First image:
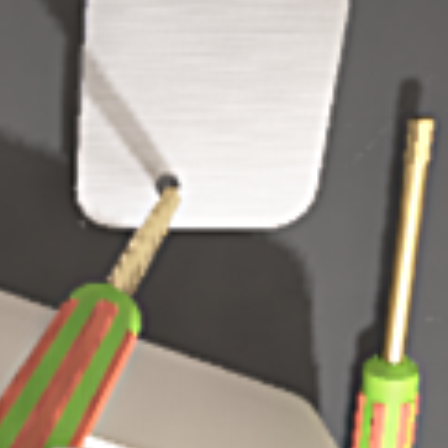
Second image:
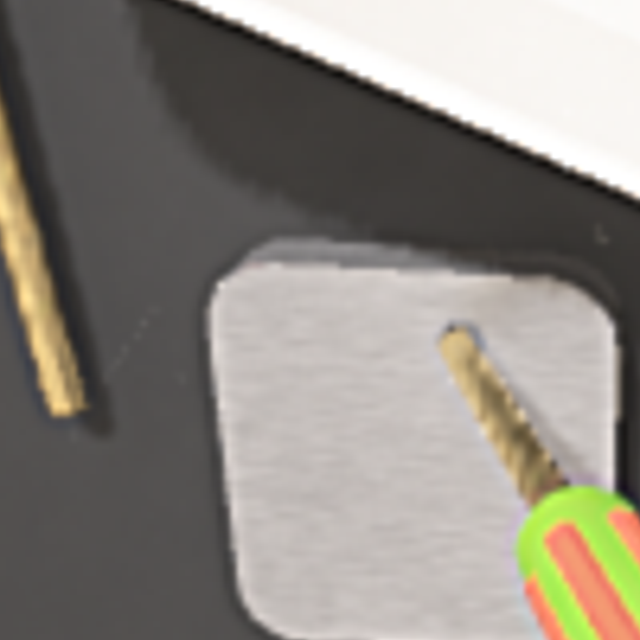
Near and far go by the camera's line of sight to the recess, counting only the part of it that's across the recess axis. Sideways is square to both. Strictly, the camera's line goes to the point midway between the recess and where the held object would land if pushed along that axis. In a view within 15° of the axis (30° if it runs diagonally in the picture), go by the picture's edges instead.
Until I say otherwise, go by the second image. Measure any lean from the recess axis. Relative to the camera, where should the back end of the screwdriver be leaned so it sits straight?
Away from the camera
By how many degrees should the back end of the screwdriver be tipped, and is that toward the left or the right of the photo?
18°, toward the left.
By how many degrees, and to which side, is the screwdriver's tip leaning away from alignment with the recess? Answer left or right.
18 degrees, left
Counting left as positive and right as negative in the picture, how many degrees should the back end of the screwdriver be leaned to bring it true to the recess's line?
18°
